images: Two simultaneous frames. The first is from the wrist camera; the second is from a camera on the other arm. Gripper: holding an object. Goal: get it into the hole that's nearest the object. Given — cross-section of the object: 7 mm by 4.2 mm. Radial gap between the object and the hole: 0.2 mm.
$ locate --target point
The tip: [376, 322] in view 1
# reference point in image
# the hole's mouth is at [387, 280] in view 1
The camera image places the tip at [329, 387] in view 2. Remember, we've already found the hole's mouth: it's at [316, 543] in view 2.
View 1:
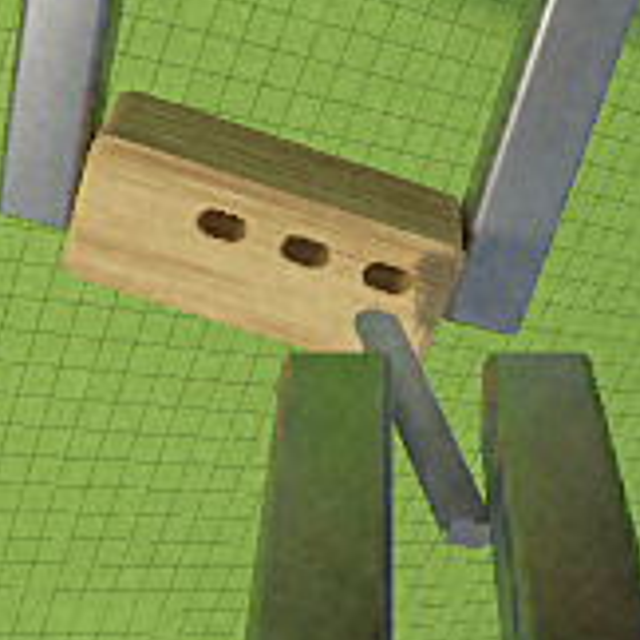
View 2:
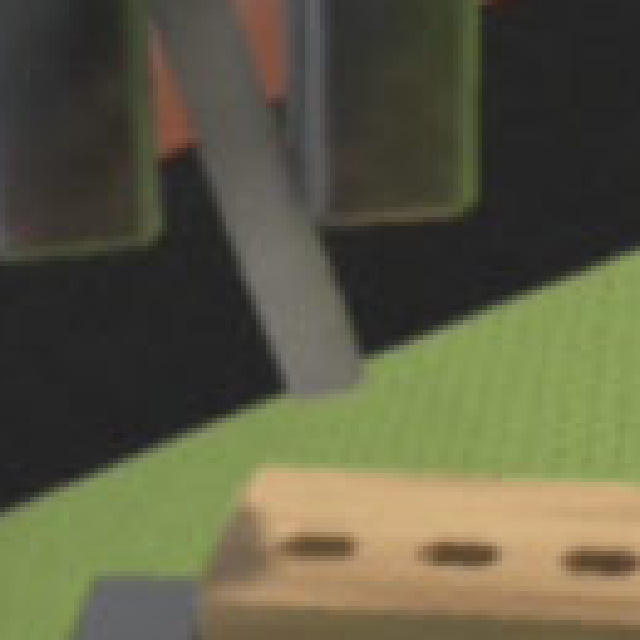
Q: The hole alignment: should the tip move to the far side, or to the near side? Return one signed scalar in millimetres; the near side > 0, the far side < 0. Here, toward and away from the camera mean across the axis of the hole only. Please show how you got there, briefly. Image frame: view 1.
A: View 1: tip at [376, 322], hole at [387, 280]
View 2: tip at [329, 387], hole at [316, 543]
Let g be the gap along the axis, d the offset away from view 1's camera, and s the offset to the right in view 1
s ≈ -1.3 mm
In view 1 it looks 5.7 mm out along the axis: 0.49 g + 0.87 d + 0.01 s = 5.7
In view 2 it looks 13.1 mm out along the axis: 0.87 g + 0.49 d - 0.06 s = 13.1
Solving: g = 16.5 mm, d = -2.7 mm
Answer: -2.7
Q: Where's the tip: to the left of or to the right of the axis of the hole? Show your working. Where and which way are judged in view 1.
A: Tip at [376, 322], hole at [387, 280]
Gap along the axis ≈ 16.5 mm
Pushed straight in, it lands at [379, 264]
Its miss has a component of 9.1 px left
Scale that way ≈ 6.81 px/mm
Offset = 9.1 / 6.81 = 1.3 mm
Answer: left
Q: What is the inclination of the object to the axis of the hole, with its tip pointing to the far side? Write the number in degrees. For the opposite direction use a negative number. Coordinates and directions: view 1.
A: -7
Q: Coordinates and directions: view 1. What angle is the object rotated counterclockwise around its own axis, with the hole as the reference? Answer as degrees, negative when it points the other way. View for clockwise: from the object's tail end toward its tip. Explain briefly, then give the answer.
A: Across its tip, its midline runs from [369, 334] to [383, 310]
Matched to the hole, that would run from [371, 334] to [381, 310]
So it's rolled about 9° clockwise
Answer: -9
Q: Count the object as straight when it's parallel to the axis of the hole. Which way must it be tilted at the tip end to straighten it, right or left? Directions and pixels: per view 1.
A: right
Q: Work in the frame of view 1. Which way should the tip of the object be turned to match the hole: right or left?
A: Right
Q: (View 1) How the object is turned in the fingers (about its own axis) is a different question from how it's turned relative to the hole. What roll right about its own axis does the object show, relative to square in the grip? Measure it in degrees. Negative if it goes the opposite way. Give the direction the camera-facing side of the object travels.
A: +30
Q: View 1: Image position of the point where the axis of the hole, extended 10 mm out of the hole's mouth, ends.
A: [386, 315]
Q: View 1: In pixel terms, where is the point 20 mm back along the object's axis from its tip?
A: [419, 419]
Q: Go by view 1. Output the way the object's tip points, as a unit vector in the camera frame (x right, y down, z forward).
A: [-0.28, -0.59, 0.76]
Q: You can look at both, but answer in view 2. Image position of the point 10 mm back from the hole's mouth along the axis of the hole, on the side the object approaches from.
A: [312, 444]
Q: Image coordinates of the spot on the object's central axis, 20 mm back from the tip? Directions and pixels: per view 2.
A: [249, 168]
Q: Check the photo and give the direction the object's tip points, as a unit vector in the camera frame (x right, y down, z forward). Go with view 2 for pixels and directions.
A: [0.30, 0.85, 0.43]
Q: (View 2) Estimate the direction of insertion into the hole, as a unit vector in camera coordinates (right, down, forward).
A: [-0.01, 0.87, 0.49]
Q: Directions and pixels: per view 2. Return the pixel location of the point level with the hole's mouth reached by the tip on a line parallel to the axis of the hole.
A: [334, 556]
